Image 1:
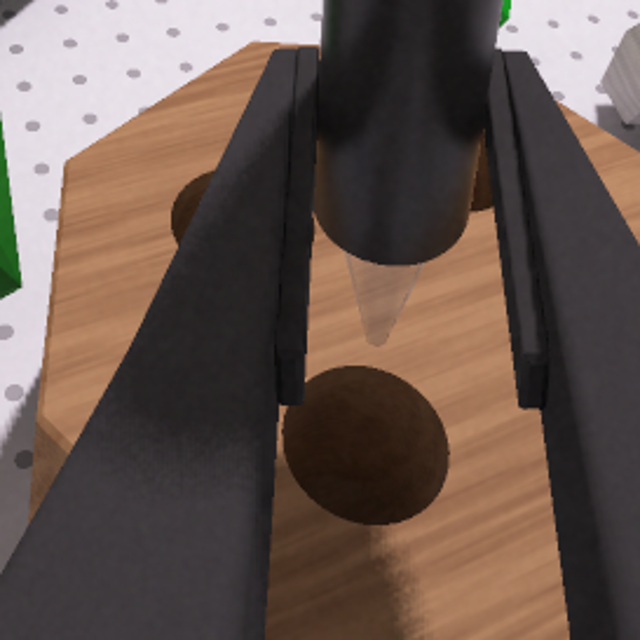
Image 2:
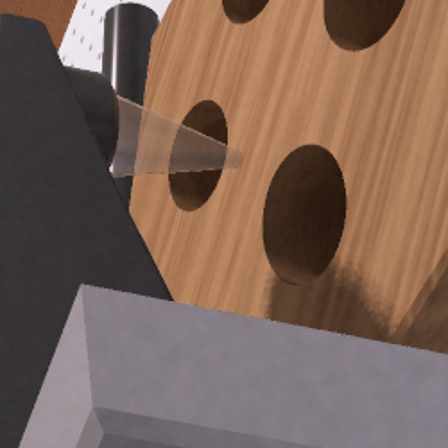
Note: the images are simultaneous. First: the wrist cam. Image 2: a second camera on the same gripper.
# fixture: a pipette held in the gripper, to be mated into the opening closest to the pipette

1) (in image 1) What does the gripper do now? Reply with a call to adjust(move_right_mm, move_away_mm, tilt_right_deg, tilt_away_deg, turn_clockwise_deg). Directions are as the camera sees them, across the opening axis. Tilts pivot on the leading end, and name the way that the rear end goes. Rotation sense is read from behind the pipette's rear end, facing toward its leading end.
adjust(1.7, -6.1, 6, 4, 0)
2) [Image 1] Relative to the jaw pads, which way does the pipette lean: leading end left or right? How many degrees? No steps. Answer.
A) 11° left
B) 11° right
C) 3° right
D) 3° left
D
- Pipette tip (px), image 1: (376, 337)
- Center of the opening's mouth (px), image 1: (365, 440)
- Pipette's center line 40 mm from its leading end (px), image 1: (409, 24)
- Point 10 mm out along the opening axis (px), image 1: (385, 373)
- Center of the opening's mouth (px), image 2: (302, 212)
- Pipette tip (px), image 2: (238, 159)
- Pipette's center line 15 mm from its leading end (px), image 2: (126, 138)
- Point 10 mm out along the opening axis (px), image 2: (229, 188)
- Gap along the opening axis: 6.6 mm
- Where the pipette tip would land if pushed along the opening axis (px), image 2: (283, 174)
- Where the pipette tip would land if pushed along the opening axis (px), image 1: (364, 380)
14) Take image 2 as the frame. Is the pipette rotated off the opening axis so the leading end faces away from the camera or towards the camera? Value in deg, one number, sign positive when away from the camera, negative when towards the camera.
-1
